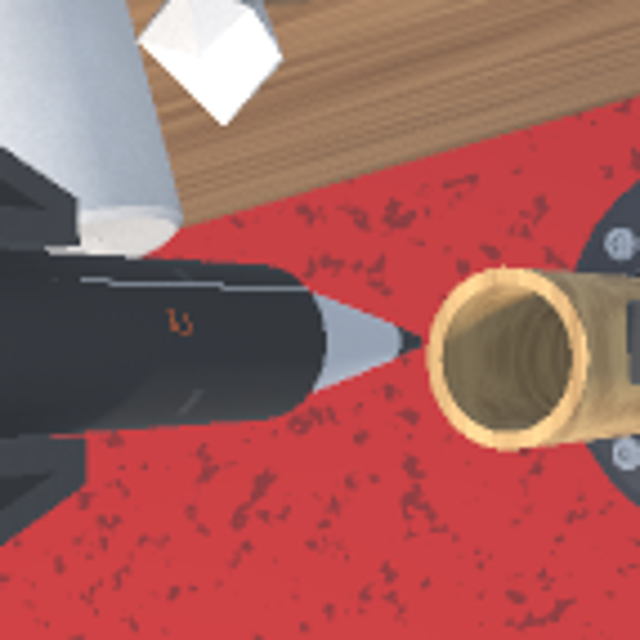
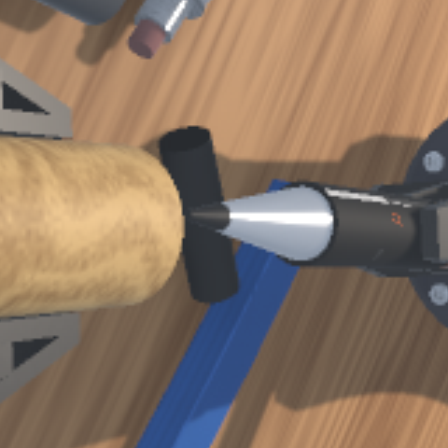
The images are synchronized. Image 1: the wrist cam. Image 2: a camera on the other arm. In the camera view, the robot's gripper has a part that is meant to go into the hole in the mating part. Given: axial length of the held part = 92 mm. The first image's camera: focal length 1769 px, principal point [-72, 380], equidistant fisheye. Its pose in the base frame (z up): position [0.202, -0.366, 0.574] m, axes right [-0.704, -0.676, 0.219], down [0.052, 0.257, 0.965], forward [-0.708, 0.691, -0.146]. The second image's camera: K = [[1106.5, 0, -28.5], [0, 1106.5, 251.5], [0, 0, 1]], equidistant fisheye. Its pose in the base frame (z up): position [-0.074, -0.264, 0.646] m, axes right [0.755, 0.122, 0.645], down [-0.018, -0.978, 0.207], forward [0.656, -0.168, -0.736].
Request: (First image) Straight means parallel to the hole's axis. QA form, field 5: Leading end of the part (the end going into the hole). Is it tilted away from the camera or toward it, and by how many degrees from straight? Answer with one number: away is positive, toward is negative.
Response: 3°
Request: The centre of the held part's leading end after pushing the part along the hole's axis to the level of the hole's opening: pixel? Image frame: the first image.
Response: [494, 341]
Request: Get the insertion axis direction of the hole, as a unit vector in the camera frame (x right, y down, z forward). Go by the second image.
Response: [-0.73, 0.03, -0.68]
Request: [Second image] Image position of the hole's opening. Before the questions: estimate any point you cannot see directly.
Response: [118, 225]
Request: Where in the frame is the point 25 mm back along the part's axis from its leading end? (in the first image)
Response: [291, 342]
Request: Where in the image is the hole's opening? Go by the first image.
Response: [505, 358]
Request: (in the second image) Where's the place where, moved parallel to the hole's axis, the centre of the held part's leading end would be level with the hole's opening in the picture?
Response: [105, 214]
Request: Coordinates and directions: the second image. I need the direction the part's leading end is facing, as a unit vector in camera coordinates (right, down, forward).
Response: [-0.73, -0.02, -0.68]
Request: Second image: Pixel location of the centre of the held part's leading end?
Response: [187, 214]
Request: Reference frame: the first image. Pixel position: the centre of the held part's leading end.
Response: [417, 341]
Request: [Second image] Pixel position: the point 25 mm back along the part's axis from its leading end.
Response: [283, 222]
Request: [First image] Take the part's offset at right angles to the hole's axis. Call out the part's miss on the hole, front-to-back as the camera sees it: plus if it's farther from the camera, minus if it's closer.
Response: +1 mm
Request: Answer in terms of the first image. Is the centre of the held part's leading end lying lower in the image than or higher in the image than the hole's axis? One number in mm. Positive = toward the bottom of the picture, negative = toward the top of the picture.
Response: -2
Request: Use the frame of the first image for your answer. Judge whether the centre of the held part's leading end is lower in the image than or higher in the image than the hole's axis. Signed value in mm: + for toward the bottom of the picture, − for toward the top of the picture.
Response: -2
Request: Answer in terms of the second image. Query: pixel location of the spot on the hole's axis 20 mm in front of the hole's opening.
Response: [211, 224]
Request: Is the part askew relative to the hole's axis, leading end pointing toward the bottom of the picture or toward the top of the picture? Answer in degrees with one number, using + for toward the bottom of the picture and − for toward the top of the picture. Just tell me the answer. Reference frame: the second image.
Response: -3
